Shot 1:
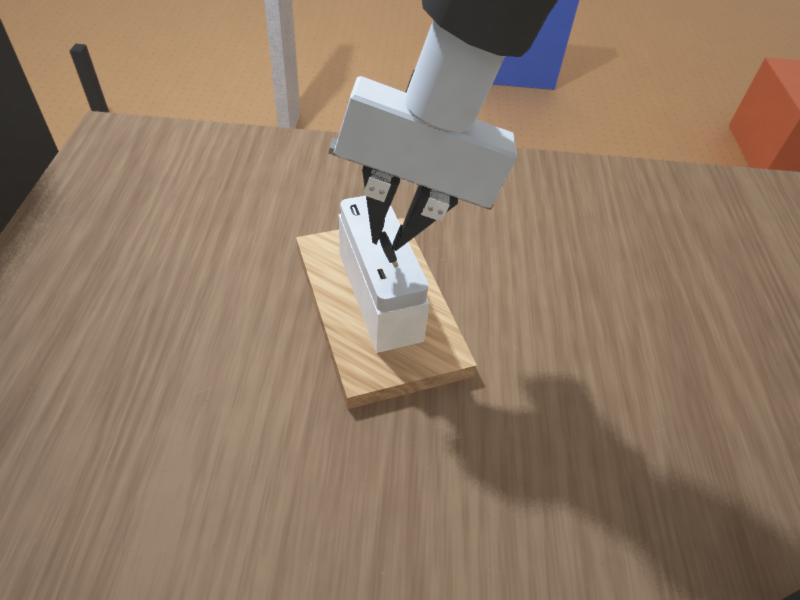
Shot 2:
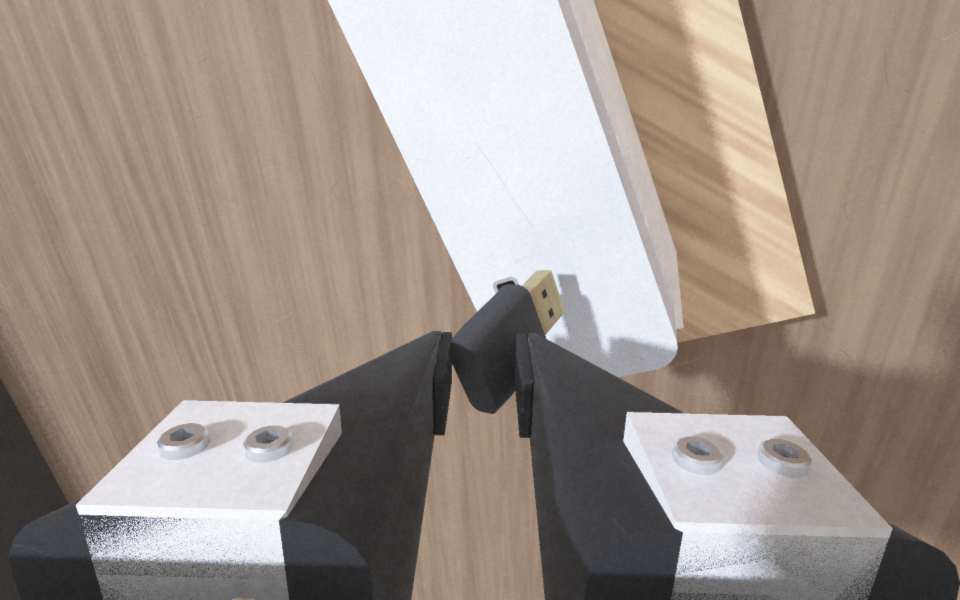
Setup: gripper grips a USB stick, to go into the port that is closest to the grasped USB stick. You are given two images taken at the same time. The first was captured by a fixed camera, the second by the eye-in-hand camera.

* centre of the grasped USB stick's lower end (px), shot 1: [395, 262]
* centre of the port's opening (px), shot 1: [381, 273]
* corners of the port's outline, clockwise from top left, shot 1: [376, 269], [382, 268], [386, 278], [380, 279]
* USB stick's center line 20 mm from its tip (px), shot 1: [388, 249]
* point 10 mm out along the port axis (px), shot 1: [381, 266]
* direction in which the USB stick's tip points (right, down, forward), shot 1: [0.27, 0.52, 0.81]
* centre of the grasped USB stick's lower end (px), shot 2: [551, 290]
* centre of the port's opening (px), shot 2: [513, 302]
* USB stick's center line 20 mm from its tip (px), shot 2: [508, 338]
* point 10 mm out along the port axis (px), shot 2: [504, 320]
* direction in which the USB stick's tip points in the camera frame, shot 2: [0.56, -0.52, 0.64]
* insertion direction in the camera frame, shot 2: [0.28, -0.44, 0.85]
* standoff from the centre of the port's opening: 7.5 mm
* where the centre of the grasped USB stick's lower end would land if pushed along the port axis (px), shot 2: [555, 277]
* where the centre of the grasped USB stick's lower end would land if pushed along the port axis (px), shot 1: [394, 268]

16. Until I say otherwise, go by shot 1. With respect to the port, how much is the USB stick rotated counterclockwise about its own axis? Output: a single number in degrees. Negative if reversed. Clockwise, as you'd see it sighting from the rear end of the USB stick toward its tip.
-5

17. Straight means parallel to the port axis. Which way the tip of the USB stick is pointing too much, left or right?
It points too much to the right.

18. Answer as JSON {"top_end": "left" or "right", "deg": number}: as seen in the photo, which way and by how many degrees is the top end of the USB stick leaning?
{"top_end": "left", "deg": 19}

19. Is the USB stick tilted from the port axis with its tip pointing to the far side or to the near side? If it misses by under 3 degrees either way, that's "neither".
far side

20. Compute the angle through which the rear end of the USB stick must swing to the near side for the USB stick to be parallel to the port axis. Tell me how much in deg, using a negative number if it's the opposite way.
-9

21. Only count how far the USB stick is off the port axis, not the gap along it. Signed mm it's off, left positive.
-11.5 mm

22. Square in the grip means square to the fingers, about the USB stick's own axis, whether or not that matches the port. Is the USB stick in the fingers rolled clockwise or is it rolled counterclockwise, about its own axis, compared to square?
counterclockwise

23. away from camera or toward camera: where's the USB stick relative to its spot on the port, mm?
away from camera, 8.0 mm

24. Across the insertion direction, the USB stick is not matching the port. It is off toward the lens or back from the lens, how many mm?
Back from the lens, 8.0 mm.

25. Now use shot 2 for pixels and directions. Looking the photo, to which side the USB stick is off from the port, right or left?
Right
